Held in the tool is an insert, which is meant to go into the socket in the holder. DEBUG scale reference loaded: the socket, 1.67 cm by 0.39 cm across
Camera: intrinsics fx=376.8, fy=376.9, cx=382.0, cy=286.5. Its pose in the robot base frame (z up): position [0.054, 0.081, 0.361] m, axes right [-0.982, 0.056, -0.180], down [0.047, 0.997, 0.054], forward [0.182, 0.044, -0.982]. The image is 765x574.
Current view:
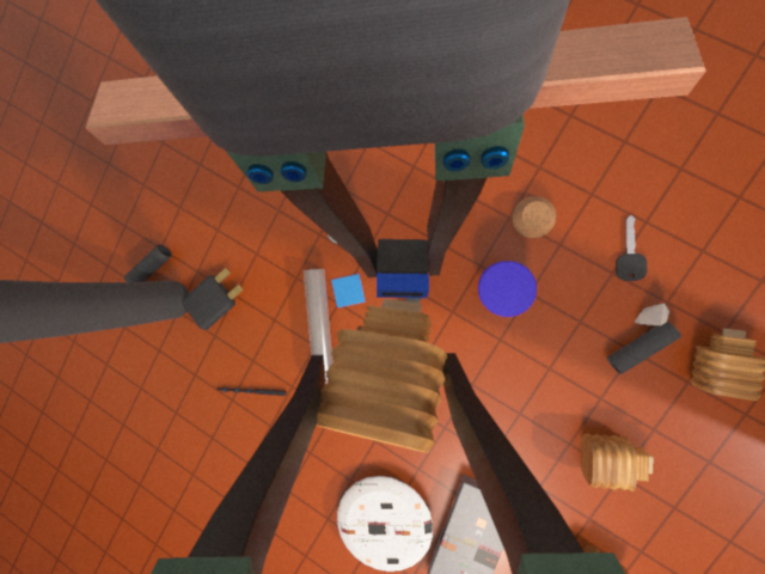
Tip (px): (402, 302)
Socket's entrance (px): (402, 294)
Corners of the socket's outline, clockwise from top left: (381, 292), (423, 292), (422, 296), (382, 295)
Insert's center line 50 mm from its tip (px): (373, 435)
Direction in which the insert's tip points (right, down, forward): [0.22, -0.90, 0.39]
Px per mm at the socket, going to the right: 2.5
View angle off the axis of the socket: 68 degrees
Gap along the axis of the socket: 4.3 mm
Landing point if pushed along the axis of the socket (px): (402, 292)
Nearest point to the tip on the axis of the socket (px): (402, 304)
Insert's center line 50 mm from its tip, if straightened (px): (402, 439)
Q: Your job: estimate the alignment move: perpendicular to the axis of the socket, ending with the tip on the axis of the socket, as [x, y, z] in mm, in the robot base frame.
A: [0.4, 1.0, -1.9]
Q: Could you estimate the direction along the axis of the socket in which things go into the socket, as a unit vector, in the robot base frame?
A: [0.01, -0.90, -0.44]
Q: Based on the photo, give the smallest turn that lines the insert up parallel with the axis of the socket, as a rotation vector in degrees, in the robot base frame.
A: [-2, -5, 10]
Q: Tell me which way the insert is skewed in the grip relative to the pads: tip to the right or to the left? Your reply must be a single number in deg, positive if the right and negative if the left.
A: +13
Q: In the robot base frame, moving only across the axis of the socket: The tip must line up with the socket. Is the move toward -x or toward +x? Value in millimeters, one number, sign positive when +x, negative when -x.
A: +0.4
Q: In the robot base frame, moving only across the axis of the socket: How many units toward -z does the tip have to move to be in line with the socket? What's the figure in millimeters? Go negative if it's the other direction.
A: +1.9
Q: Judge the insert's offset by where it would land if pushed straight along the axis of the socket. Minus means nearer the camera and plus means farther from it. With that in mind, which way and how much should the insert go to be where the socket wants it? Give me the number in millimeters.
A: +2.2 mm
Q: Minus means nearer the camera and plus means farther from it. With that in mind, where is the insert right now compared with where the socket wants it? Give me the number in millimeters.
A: -2.2 mm
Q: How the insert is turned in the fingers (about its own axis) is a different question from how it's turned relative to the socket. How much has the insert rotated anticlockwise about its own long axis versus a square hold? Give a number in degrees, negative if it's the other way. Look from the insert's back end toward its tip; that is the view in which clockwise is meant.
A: +12
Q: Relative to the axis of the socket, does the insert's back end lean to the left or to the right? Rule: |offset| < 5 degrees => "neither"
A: Left
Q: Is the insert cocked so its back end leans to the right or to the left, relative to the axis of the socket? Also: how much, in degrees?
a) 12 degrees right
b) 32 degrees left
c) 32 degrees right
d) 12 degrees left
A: d
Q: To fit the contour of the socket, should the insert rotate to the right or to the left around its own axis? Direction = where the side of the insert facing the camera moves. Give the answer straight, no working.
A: Right
